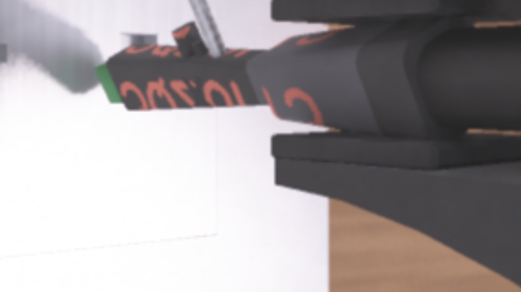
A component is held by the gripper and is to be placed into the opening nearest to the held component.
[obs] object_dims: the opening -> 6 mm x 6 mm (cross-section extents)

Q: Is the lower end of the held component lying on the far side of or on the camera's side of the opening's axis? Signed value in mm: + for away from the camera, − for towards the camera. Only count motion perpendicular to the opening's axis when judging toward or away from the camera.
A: -6.0
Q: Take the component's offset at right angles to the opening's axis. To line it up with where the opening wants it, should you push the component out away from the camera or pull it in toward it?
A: Push out
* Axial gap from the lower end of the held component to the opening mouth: 4.2 mm
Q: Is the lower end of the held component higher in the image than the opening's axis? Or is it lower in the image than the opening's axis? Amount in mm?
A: Lower, 3.1 mm
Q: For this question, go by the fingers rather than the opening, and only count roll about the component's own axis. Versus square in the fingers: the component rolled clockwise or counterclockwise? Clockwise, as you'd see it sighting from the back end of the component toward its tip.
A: Counterclockwise
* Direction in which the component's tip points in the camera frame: [-0.56, 0.00, 0.83]
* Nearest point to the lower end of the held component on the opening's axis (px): x=154, y=54
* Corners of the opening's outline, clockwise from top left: x=120, y=33, x=157, y=34, x=157, y=76, x=120, y=76
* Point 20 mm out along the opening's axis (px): x=217, y=52
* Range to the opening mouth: 14.1 cm
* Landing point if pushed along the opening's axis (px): x=102, y=77
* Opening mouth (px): x=139, y=55
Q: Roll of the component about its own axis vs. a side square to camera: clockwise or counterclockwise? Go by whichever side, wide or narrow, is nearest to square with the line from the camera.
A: Counterclockwise
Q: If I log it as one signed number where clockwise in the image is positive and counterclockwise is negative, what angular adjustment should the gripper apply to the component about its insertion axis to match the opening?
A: 27°
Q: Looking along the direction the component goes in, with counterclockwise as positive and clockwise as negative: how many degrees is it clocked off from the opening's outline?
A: 27°
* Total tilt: 0 deg
